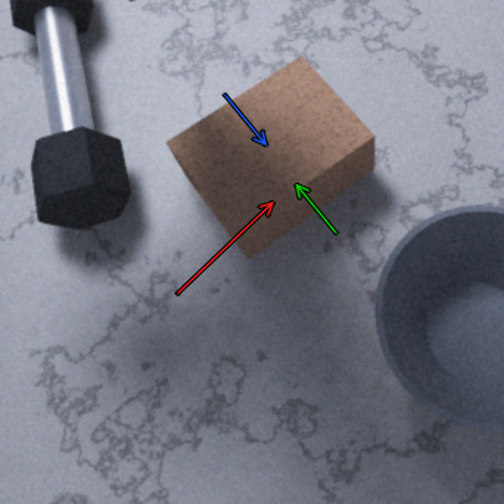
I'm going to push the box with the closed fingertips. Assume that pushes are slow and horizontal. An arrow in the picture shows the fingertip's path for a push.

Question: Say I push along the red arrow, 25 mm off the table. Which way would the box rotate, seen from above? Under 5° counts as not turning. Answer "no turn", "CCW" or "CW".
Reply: CCW
